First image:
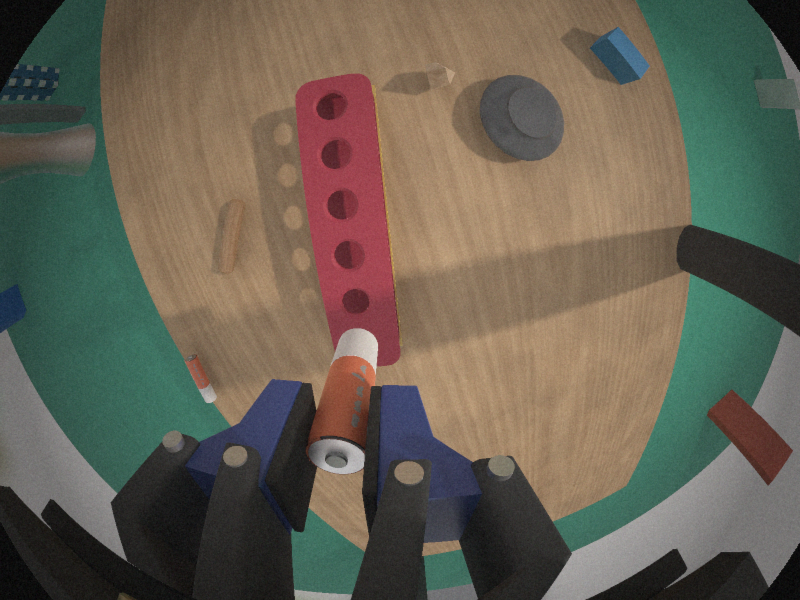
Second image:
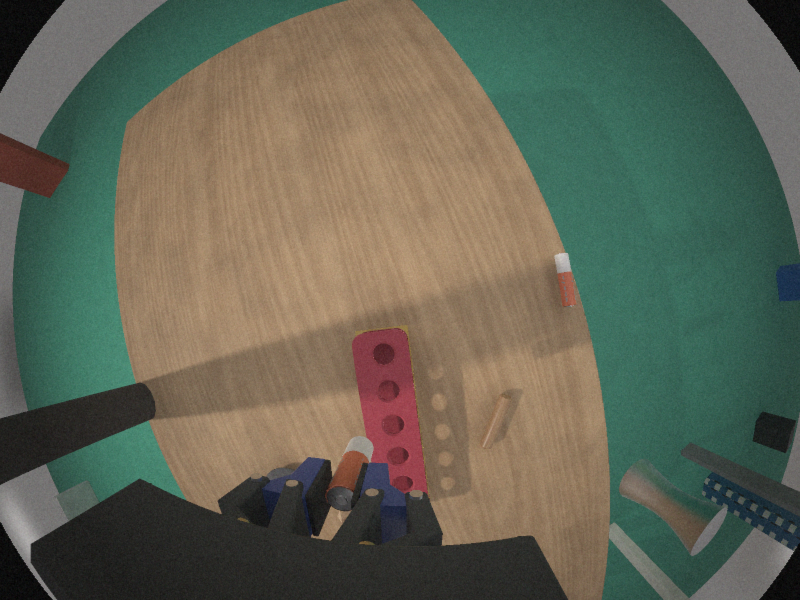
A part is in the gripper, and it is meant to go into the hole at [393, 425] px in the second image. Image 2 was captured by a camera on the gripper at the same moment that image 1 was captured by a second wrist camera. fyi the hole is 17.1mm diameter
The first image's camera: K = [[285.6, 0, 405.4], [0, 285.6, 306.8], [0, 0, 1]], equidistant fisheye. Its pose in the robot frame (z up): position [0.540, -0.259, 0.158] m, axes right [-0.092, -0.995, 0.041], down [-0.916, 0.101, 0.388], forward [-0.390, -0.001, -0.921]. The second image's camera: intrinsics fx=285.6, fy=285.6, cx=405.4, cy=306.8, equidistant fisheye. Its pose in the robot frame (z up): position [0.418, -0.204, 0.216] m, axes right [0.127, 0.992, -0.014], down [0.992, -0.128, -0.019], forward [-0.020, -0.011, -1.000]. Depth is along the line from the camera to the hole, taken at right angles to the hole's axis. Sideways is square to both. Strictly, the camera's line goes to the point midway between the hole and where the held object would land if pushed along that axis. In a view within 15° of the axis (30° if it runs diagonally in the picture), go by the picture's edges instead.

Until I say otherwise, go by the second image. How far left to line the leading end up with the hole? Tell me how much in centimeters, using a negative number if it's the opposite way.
-1.77
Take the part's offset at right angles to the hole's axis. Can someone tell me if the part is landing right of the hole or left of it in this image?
It's landing left of it.
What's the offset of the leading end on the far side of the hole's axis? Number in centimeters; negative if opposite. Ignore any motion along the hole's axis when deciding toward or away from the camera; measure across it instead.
-1.25
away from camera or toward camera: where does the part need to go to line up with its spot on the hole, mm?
away from camera, 12.5 mm
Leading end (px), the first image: [358, 345]
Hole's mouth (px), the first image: [347, 255]
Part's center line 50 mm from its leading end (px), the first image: [336, 457]
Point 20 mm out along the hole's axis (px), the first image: [341, 264]
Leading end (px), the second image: [360, 447]
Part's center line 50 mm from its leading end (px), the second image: [341, 499]
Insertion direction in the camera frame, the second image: [0.01, 0.02, 1.00]
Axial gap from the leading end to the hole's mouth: 7.33 cm
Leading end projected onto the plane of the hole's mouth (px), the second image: [375, 406]
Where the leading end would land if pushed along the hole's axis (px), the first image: [372, 282]
